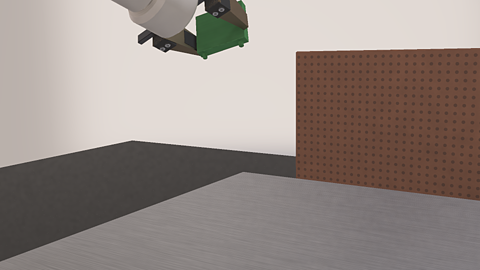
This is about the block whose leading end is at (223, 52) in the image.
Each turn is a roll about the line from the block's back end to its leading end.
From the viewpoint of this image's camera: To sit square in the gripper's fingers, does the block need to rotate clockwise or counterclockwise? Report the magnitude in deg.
counterclockwise, 17 degrees
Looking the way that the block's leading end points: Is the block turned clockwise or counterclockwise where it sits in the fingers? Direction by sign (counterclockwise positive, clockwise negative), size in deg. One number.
+17
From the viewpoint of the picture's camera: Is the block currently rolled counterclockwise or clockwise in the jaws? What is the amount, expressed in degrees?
clockwise, 17 degrees
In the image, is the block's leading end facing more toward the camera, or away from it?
toward
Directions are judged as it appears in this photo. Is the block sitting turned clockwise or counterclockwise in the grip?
clockwise
